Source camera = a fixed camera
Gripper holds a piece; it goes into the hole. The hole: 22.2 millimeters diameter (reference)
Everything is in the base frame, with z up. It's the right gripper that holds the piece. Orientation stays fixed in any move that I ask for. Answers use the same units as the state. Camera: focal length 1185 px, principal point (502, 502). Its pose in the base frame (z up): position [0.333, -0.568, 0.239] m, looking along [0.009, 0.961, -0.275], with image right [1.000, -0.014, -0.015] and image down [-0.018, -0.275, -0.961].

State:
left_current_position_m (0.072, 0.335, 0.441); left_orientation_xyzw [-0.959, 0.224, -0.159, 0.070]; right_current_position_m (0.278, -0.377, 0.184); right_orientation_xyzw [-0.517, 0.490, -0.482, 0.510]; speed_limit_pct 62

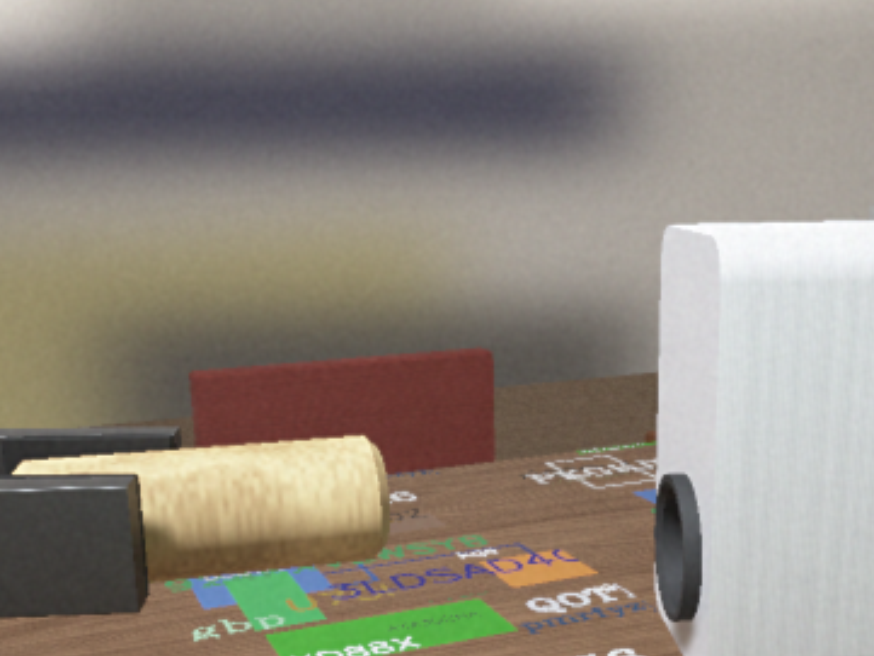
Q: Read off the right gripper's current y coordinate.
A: -0.377 m
